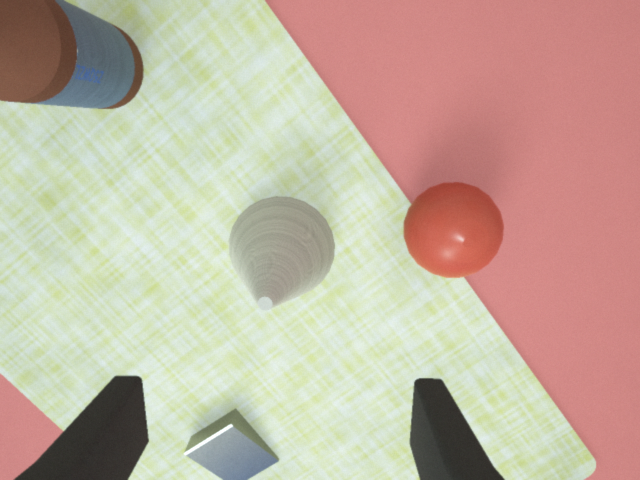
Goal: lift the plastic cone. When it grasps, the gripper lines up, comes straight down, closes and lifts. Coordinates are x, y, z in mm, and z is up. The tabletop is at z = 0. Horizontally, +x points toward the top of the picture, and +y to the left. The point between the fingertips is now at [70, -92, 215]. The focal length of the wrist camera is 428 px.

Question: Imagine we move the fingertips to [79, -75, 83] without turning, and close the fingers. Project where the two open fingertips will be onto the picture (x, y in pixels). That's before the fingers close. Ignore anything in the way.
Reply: [205, 245] and [332, 247]

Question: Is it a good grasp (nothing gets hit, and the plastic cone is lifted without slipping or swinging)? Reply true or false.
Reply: false
